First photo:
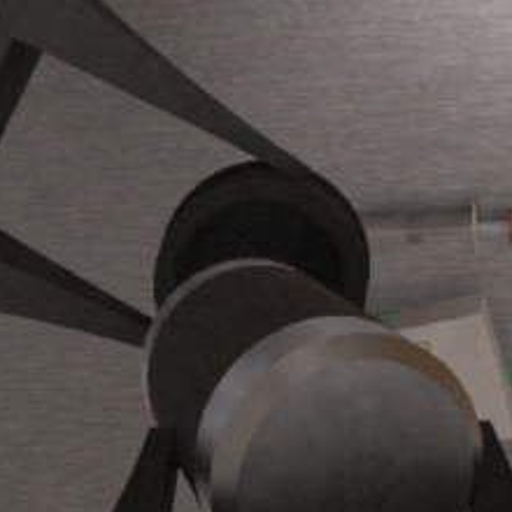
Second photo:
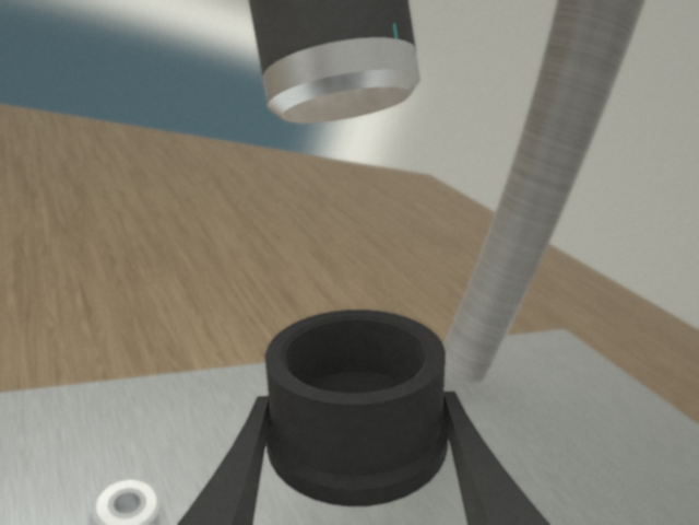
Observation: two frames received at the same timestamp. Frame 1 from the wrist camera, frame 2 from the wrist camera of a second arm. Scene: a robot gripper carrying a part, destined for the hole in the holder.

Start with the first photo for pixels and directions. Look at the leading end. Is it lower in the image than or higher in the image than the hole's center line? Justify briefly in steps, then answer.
Leading end at [242, 358], hole at [260, 285]
Gap along the axis ≈ 49.1 mm
Pushed straight in, it lands at [260, 282]
Its miss has a component of 3.6 px toward the top of the picture
Scale that way ≈ 5.56 px/mm
Offset = 3.6 / 5.56 = 0.6 mm
So: higher

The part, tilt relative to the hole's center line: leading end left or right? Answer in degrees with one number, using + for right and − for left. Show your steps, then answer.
Leading end at [242, 358]
30 mm back along its center line: [310, 430]
If it were straight, that would be at [223, 437]
The difference has a component of 86.7 px right
At about 9.61 px/mm, that's 86.7 / 9.61 = 9.0 mm
Its rear end leans asin(9.0 / 30) = 17° that way, so its leading end points left
So: -17

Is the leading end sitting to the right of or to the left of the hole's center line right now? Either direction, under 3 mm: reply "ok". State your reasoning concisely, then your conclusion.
Leading end at [242, 358], hole at [260, 285]
Gap along the axis ≈ 49.1 mm
Pushed straight in, it lands at [260, 282]
Its miss has a component of 0.5 px right
Scale that way ≈ 5.66 px/mm
Offset = 0.5 / 5.66 = 0.1 mm
So: ok
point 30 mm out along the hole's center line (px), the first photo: [250, 327]
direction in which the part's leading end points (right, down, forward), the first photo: [-0.31, -0.10, 0.94]
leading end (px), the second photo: [346, 106]
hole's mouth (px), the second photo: [355, 348]
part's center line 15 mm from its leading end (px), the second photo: [331, 19]
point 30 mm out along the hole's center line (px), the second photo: [351, 211]
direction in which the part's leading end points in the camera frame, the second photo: [0.17, 0.98, 0.09]
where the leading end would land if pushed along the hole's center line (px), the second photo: [352, 349]
